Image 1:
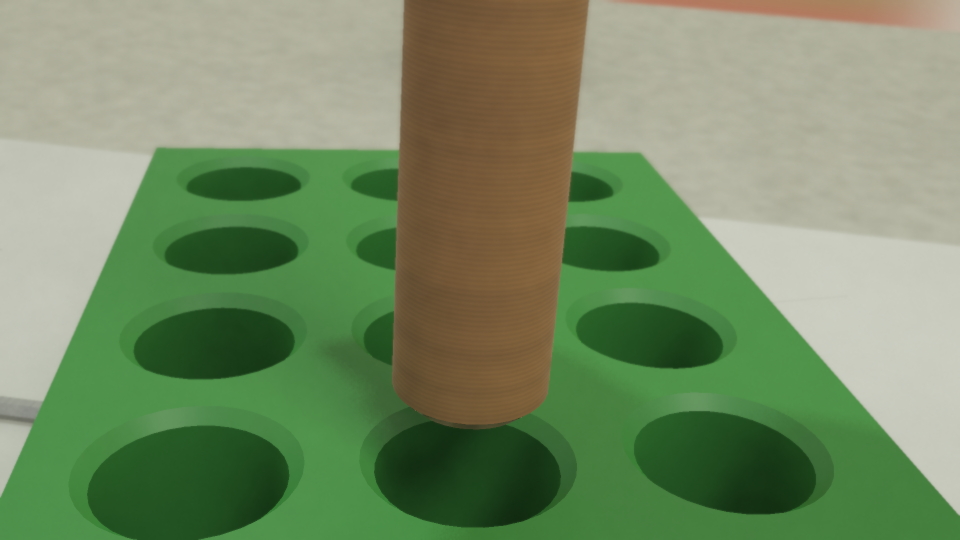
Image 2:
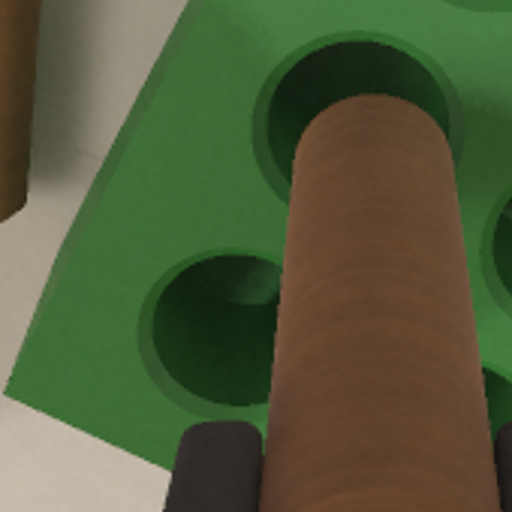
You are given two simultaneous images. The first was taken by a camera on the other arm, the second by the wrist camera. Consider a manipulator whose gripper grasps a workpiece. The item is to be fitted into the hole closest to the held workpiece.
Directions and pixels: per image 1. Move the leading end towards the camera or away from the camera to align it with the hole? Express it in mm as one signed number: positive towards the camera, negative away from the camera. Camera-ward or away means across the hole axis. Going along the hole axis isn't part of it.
2.1
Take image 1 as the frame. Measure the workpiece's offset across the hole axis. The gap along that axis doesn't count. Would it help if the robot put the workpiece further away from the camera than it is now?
No
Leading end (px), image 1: (469, 394)
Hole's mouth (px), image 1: (468, 457)
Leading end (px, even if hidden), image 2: (373, 162)
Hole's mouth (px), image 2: (358, 132)
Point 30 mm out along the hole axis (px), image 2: (358, 227)
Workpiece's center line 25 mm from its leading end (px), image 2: (374, 247)
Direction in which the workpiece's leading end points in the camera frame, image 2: [-0.02, -0.49, 0.87]
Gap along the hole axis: 8.1 mm
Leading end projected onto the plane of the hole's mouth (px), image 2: (372, 140)
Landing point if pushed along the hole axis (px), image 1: (466, 447)
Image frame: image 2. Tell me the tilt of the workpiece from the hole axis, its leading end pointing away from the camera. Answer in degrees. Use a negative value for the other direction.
0
